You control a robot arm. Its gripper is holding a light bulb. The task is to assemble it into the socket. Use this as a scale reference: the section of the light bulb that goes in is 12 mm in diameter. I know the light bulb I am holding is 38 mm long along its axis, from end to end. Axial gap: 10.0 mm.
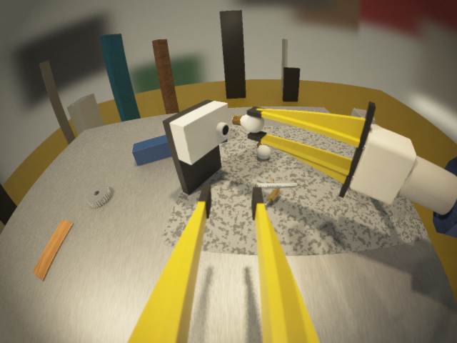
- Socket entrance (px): [225, 130]
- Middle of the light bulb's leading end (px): [234, 119]
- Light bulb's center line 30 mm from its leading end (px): [257, 122]
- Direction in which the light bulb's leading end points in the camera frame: [-0.87, -0.24, 0.43]
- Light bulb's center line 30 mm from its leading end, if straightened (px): [255, 125]
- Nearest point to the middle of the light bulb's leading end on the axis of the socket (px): [232, 132]
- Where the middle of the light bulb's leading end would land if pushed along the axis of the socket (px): [227, 118]

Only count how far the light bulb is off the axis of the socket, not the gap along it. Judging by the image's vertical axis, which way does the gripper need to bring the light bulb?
Down

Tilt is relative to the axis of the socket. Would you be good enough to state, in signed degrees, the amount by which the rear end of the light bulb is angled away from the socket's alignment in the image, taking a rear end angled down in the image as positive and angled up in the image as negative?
-5°

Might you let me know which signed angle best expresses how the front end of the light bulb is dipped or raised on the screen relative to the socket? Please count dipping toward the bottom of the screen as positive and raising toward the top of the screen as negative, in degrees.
+5°

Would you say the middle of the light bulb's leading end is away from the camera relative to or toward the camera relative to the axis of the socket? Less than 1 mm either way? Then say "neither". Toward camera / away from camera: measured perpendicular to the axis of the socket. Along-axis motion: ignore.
Toward

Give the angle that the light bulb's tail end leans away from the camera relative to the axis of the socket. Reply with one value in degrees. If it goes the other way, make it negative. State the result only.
5
